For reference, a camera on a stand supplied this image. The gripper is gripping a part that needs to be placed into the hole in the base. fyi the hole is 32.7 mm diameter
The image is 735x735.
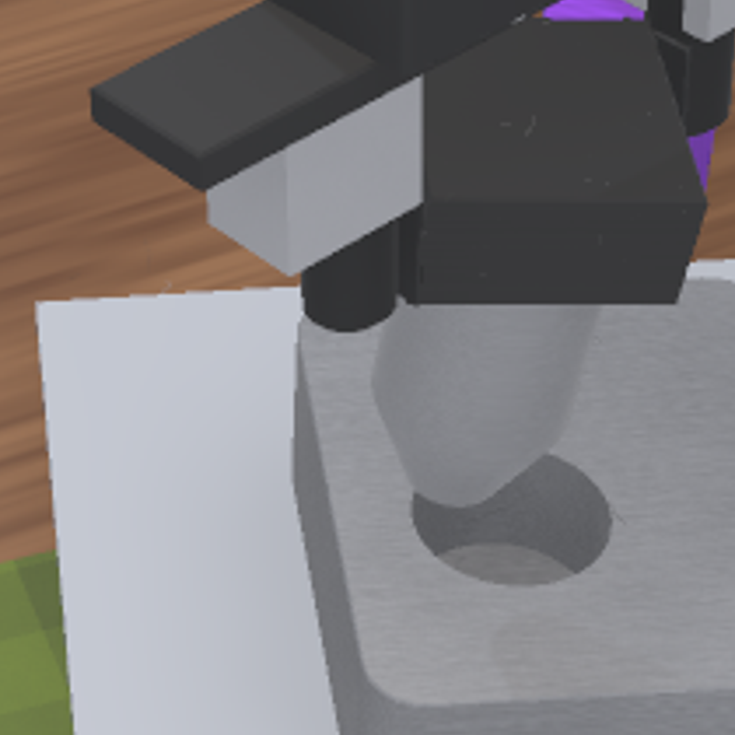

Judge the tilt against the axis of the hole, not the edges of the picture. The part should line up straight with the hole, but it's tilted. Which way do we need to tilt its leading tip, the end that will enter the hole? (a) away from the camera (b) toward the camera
b
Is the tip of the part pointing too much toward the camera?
No
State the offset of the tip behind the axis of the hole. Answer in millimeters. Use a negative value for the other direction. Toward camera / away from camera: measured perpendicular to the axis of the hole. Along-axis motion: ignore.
-11.5
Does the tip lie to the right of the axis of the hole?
No
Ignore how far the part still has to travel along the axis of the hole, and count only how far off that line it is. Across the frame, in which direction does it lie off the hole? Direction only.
left
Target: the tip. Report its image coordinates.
[451, 469]
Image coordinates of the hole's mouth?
[511, 514]
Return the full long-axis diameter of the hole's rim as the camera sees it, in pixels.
201
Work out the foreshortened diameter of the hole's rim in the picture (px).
138
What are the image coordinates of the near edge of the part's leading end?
[447, 505]
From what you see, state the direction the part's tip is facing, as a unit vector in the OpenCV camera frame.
[-0.03, 0.71, 0.71]
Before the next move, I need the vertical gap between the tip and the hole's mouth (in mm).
19.8
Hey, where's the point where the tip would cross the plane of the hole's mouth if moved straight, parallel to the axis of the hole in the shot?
[443, 556]
